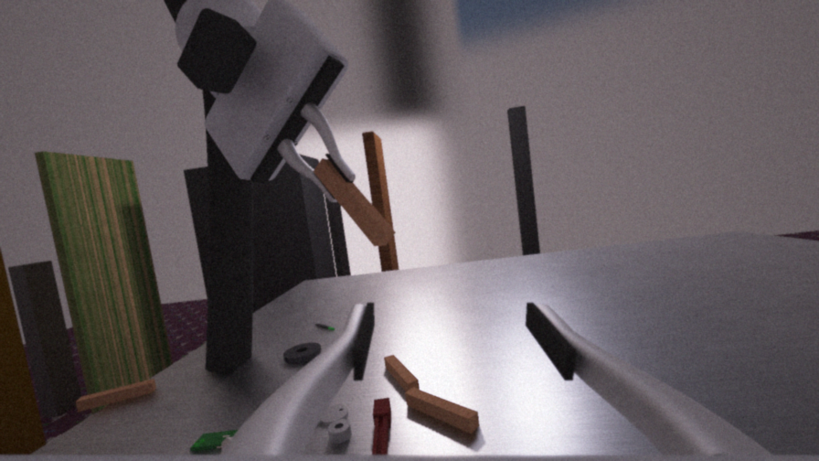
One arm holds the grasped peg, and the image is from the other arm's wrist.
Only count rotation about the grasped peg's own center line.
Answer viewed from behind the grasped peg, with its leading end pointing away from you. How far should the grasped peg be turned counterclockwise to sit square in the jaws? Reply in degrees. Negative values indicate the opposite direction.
0
